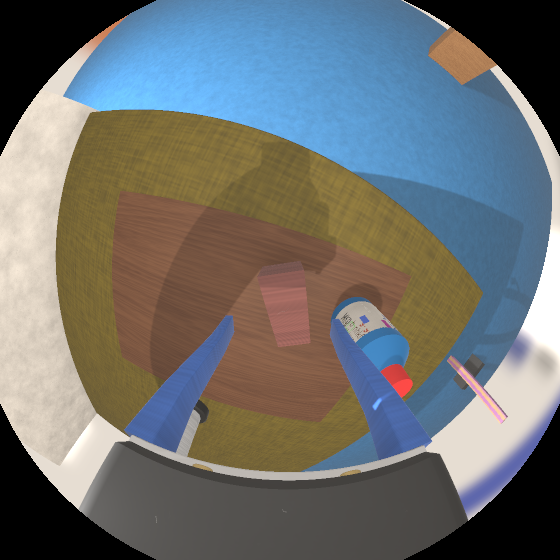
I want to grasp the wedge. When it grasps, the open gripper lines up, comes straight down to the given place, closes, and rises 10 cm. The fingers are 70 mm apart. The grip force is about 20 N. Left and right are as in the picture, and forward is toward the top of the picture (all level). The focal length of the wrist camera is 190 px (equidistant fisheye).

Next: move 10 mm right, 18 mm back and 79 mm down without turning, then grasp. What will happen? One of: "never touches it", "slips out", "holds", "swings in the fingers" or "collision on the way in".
holds

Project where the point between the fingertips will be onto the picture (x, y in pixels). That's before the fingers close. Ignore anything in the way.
(292, 304)

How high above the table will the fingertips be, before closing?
19 mm

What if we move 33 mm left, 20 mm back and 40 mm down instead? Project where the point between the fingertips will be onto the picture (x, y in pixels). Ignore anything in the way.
(247, 322)

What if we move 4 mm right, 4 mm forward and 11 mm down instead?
(287, 314)
